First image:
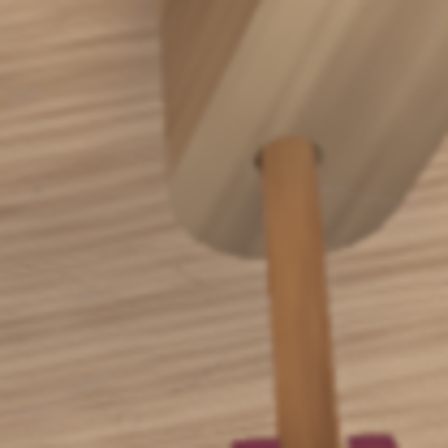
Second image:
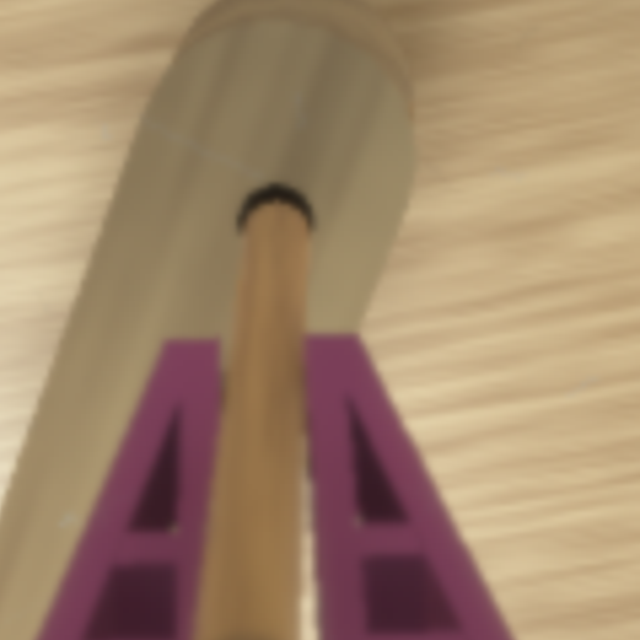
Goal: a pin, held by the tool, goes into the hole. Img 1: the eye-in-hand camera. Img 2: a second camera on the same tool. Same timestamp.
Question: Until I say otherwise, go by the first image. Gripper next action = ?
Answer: Swing the pin's tail end 2 deg away from the camera, pivoting on its tip. Shift the pin 0.9 mm away from the camera. Then guide it straight in.
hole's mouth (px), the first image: (288, 159)
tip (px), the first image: (288, 155)
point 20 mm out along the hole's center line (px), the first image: (309, 361)
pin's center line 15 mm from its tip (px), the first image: (298, 300)
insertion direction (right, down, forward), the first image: [-0.09, -0.82, 0.56]
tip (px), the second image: (276, 234)
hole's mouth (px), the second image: (275, 221)
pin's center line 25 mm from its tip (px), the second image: (268, 345)
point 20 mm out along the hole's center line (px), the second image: (261, 294)
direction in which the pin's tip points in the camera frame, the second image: [0.02, -0.24, 0.97]
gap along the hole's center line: 0.3 mm
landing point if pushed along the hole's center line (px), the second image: (276, 233)
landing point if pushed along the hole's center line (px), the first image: (287, 152)
